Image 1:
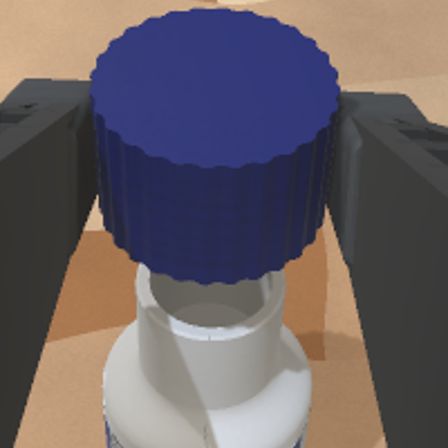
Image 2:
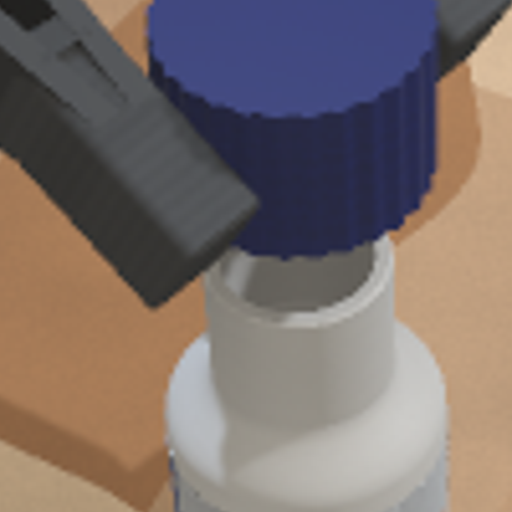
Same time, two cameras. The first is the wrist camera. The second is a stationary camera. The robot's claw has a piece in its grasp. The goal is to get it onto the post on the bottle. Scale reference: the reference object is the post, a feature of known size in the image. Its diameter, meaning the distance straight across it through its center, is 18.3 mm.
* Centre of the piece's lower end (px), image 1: (212, 198)
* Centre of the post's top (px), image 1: (211, 278)
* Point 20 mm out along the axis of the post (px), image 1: (214, 159)
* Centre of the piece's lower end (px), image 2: (298, 160)
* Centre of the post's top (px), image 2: (297, 256)
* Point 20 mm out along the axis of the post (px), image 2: (287, 100)
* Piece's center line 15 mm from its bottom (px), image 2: (292, 36)
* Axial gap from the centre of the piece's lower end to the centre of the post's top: 13.0 mm
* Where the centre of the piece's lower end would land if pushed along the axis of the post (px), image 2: (304, 259)
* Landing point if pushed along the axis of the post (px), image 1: (210, 273)
